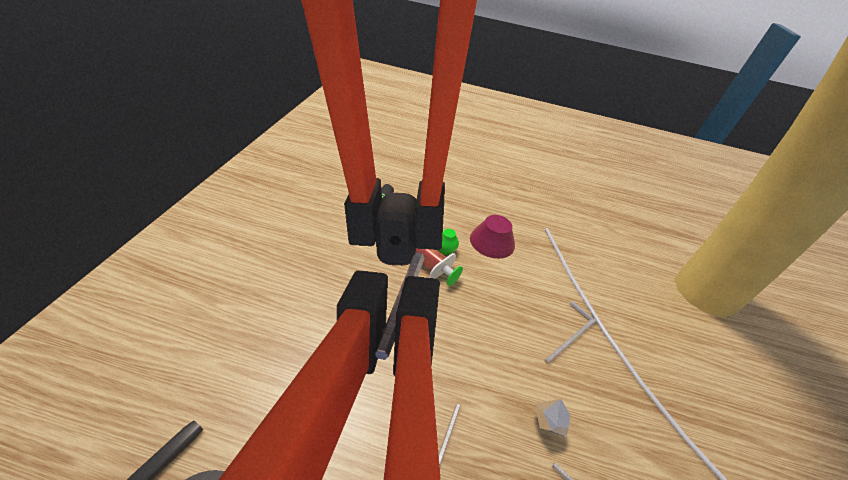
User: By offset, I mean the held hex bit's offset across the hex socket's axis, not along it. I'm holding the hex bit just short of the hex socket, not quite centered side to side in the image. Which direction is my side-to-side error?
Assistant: Rightward.
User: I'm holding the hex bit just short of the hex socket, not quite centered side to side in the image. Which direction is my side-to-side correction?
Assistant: Leftward.
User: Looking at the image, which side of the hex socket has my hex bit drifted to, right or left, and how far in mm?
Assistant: Right, 9 mm
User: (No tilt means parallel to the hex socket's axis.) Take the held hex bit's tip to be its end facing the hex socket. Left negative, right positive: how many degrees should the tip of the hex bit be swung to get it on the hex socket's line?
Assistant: -9°
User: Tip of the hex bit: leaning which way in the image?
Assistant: Right
